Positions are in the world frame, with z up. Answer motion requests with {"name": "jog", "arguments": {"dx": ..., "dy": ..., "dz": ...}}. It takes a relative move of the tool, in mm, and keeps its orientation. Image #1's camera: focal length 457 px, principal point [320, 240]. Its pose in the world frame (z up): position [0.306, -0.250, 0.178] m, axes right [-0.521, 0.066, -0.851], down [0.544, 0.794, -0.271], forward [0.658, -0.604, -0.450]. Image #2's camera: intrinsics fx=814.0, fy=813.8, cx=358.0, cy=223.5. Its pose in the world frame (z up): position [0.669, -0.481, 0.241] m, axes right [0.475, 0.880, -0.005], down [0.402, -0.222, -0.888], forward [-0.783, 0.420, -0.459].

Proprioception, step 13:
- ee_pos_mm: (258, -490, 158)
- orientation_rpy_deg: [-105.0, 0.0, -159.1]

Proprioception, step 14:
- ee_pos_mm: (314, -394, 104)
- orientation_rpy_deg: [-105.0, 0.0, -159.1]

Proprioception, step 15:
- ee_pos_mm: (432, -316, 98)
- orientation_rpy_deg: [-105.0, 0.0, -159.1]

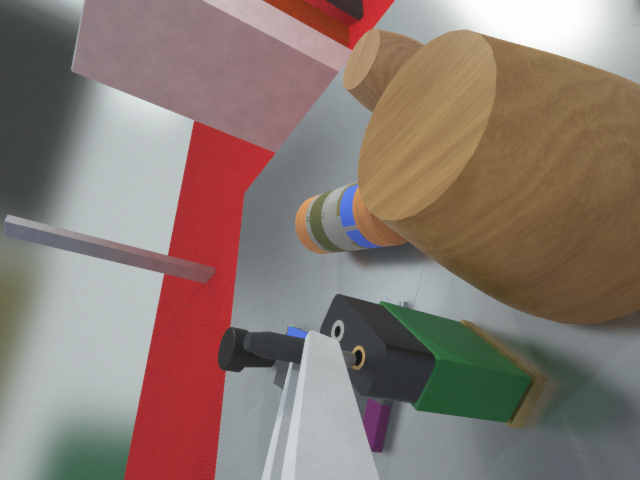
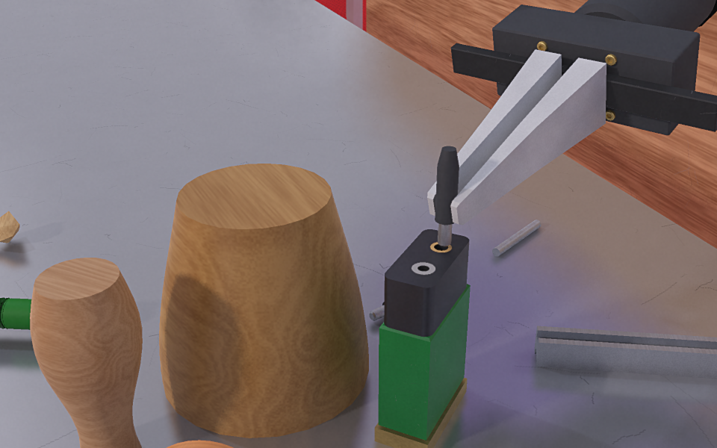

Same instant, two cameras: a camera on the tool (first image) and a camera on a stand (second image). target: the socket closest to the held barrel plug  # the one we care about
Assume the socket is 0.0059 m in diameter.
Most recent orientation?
[-105.0, 0.0, -159.1]

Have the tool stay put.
{"name": "jog", "arguments": {"dx": 0, "dy": 0, "dz": 0}}

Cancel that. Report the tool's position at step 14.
(314, -394, 104)

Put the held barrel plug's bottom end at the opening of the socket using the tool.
{"name": "jog", "arguments": {"dx": -1, "dy": -1, "dz": -2}}
